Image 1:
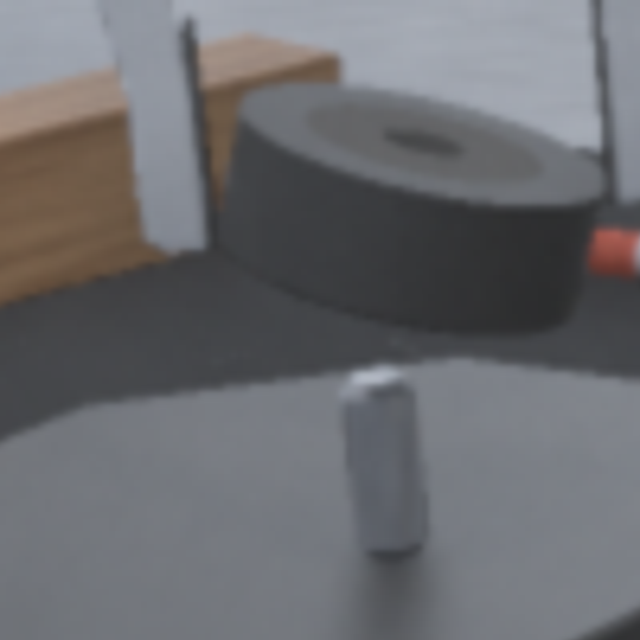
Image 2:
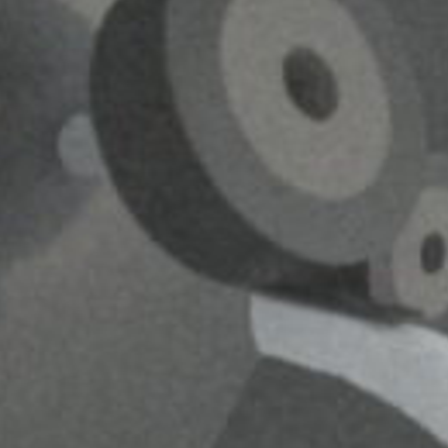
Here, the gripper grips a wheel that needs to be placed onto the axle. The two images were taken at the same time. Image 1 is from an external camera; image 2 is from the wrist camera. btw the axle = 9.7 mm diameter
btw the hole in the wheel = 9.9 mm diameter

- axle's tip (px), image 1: (376, 376)
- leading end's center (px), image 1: (396, 273)
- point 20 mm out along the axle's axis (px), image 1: (359, 216)
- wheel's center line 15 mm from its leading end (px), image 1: (422, 153)
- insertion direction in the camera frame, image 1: [0.12, 0.87, 0.47]
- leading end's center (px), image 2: (226, 123)
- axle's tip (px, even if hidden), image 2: (165, 148)
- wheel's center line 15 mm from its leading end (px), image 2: (303, 87)
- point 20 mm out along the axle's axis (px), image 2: (261, 152)
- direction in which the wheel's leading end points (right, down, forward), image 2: [-0.71, 0.31, 0.64]
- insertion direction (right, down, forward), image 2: [-0.73, 0.01, 0.68]
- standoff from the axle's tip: 13 mm
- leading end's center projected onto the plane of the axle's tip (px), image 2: (167, 122)
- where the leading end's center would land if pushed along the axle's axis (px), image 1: (406, 374)
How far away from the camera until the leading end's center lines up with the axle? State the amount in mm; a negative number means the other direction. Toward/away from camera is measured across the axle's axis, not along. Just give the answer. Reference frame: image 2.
0
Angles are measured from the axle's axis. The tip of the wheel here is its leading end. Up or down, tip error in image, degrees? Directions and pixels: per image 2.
Down 18°
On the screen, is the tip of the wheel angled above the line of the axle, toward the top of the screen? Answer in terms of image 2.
No
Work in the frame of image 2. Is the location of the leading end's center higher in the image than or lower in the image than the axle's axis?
higher
